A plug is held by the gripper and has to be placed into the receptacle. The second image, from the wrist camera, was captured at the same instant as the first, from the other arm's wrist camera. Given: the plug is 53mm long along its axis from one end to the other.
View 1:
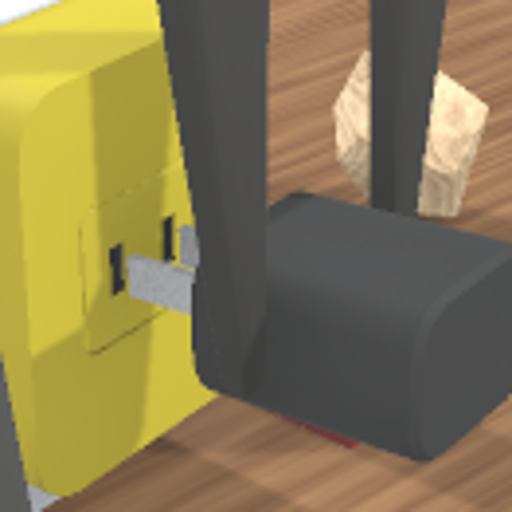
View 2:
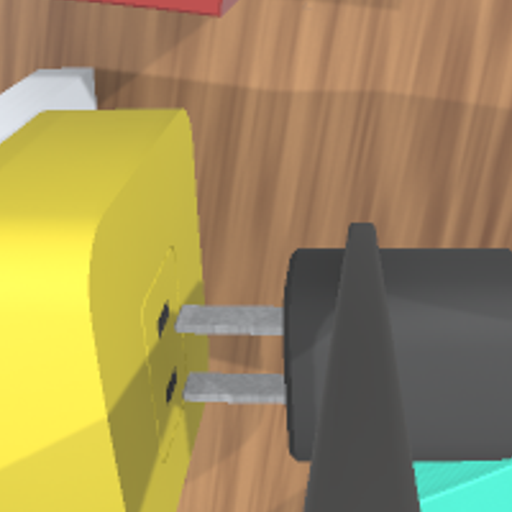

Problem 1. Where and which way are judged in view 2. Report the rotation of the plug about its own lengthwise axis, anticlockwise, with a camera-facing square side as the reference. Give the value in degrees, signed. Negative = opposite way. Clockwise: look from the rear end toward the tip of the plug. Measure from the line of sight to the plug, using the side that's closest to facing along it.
32

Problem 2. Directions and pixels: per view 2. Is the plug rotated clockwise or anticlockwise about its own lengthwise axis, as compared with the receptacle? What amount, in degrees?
0°

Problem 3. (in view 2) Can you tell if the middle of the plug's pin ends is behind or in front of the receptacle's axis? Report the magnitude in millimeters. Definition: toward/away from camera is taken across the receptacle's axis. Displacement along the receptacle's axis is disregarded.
0.1 mm behind

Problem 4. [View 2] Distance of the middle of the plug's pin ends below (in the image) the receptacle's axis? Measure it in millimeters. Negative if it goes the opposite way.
-0.1
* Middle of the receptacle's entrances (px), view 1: [143, 254]
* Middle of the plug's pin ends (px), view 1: [155, 259]
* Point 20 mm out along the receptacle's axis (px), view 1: [253, 287]
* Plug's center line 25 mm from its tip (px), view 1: [297, 300]
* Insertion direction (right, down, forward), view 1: [-0.73, -0.22, 0.65]
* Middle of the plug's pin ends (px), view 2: [181, 353]
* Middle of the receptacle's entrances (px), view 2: [167, 353]
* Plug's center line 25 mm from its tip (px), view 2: [338, 356]
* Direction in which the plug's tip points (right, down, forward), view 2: [-1.00, 0.00, 0.00]
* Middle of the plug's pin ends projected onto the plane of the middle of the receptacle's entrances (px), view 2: [167, 352]
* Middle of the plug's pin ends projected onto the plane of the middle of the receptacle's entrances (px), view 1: [143, 255]
